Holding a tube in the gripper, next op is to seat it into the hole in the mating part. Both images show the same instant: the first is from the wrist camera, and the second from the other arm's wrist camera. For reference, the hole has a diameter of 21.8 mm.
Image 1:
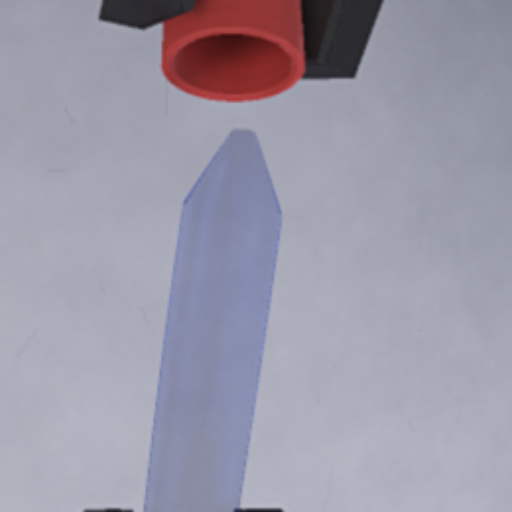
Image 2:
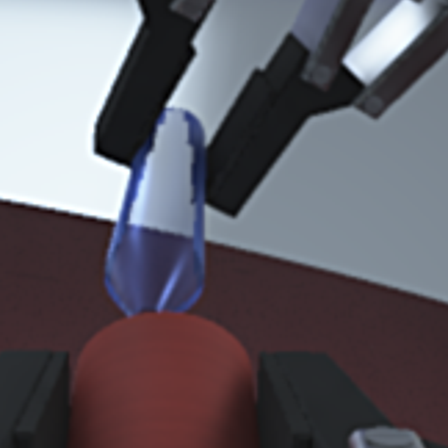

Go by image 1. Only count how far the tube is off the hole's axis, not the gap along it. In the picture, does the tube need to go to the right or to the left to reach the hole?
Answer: It needs to go to the left.
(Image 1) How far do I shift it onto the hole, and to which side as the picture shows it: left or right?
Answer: 2 mm to the left
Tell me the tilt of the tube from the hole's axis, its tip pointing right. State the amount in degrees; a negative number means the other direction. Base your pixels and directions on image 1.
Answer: 7
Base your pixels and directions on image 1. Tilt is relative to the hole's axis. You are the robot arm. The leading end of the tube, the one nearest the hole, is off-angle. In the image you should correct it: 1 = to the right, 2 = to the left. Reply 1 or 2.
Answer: 2
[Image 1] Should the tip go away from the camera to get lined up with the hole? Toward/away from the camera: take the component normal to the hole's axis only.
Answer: No
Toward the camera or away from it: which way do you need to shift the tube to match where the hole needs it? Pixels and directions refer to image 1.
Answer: Toward
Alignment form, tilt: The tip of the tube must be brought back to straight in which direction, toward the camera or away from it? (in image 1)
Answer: The tip must be brought back 7° away from the camera.
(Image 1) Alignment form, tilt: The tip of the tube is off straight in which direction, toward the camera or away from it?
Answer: The tip is off straight by 7° toward the camera.
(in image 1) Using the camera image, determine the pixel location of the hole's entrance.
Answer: [232, 69]
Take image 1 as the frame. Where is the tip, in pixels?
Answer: [243, 133]
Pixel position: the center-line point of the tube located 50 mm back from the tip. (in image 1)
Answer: [207, 390]
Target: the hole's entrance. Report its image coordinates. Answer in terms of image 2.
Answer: [163, 379]
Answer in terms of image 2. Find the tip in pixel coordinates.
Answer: [148, 320]
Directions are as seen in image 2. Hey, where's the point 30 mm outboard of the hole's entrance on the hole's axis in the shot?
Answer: [164, 263]
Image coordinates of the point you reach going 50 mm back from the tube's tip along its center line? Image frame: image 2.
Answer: [163, 206]
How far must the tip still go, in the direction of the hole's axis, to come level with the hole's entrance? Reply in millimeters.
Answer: 14 mm
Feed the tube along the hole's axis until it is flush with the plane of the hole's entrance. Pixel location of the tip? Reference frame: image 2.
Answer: [146, 381]
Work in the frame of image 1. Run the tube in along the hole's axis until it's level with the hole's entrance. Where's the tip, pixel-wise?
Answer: [243, 74]
